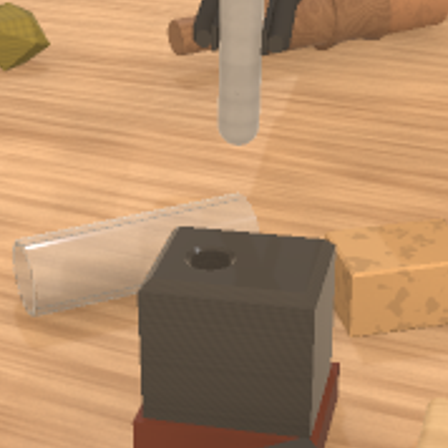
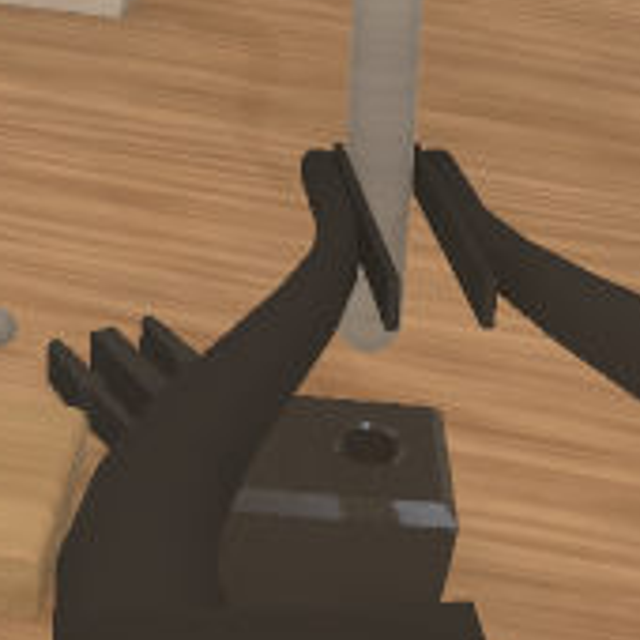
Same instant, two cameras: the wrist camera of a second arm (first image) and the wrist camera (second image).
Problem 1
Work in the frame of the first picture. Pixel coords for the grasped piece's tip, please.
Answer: (237, 142)

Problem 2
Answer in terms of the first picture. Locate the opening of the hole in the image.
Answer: (210, 257)

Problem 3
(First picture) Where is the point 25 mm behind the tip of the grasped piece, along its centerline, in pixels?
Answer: (242, 4)

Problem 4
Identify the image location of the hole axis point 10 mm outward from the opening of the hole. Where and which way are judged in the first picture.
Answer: (209, 203)

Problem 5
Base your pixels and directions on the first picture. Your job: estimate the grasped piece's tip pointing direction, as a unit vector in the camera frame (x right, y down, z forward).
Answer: [0.03, 0.86, 0.51]

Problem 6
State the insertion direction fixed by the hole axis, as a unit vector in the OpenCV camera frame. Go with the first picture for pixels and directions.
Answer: [0.05, 0.92, 0.40]

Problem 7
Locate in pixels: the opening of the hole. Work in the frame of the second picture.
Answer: (370, 443)

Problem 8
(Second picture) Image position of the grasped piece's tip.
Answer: (367, 349)

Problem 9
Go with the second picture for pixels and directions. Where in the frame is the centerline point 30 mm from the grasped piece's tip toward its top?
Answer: (384, 73)

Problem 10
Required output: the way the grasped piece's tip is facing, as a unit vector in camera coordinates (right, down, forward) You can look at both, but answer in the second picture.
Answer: [0.00, 0.94, 0.34]

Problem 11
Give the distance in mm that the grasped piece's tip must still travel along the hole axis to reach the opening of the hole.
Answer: 18 mm

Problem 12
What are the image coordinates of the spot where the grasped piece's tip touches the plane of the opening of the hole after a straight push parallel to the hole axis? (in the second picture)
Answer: (345, 481)

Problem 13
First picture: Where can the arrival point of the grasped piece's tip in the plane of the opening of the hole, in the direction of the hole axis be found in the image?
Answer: (238, 238)

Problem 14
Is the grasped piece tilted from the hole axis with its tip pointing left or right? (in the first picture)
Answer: Left

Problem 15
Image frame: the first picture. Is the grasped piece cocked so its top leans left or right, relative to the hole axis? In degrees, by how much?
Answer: Right, 2°

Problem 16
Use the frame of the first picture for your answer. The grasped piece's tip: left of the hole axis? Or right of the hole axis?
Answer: Right

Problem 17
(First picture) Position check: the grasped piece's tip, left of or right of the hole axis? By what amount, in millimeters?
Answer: Right, 5 mm

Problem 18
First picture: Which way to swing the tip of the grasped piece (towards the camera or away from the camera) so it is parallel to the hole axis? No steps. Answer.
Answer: Towards

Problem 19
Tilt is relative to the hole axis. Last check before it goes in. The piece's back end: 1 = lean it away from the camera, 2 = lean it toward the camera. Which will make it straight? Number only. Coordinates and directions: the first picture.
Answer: 1

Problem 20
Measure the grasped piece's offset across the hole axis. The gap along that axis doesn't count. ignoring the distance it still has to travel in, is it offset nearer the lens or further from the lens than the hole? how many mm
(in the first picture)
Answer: further from the lens, 7 mm

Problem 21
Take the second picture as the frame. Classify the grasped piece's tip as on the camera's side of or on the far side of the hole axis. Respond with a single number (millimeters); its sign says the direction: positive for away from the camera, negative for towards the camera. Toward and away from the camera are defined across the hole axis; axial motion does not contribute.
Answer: -8

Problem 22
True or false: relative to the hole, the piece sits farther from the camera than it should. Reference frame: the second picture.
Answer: False
